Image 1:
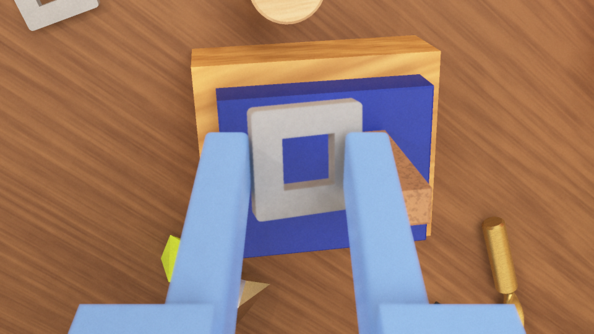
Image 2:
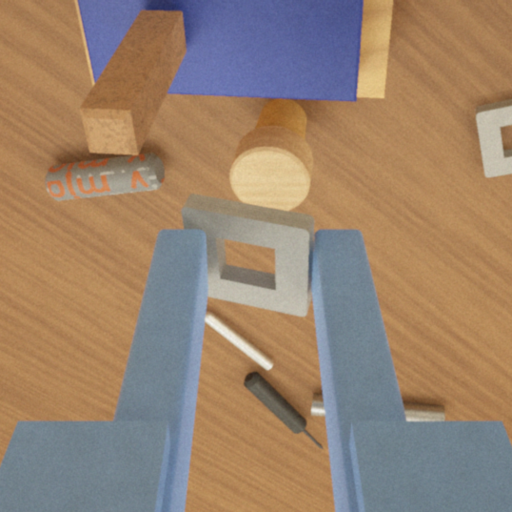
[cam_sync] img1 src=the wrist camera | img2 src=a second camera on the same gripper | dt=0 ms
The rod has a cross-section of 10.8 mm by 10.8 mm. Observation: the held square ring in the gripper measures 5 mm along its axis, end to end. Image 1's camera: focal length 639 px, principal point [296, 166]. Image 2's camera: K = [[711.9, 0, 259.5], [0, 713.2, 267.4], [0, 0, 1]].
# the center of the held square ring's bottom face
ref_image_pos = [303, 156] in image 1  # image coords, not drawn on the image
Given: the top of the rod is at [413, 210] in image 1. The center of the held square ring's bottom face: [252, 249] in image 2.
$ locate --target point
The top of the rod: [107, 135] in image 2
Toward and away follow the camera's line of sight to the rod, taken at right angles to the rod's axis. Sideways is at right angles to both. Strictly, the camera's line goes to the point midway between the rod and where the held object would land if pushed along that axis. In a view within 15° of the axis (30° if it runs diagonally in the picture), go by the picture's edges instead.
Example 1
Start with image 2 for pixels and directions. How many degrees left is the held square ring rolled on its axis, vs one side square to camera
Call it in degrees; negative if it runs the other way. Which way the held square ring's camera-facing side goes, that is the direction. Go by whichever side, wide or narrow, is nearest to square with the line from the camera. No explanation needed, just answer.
18

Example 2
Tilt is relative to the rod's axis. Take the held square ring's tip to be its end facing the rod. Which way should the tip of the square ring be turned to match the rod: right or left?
Left

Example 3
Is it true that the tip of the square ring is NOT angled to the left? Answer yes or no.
yes

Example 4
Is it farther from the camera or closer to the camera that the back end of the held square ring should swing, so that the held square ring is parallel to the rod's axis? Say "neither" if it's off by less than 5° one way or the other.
Closer

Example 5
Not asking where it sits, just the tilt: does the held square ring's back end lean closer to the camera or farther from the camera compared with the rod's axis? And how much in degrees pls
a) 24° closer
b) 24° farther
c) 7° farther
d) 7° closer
c

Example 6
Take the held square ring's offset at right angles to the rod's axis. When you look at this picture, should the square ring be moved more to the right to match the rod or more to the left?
left

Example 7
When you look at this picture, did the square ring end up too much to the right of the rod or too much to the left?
right

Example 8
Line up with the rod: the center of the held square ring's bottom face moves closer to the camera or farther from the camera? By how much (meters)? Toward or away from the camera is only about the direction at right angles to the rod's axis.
Closer, 0.0085 m
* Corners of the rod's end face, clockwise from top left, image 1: [400, 198], [428, 195], [427, 221], [399, 224]
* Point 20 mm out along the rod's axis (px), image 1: [439, 246]
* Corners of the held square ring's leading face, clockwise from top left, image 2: [188, 191], [314, 214], [311, 302], [200, 279]
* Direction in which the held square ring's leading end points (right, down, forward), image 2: [0.29, -0.71, 0.65]
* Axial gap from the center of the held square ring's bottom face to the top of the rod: 0.0081 m
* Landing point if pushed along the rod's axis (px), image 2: [258, 225]
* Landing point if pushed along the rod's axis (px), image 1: [298, 144]

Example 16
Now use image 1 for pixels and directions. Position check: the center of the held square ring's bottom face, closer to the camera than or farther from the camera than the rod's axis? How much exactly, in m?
Closer, 0.0334 m

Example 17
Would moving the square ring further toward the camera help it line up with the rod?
No
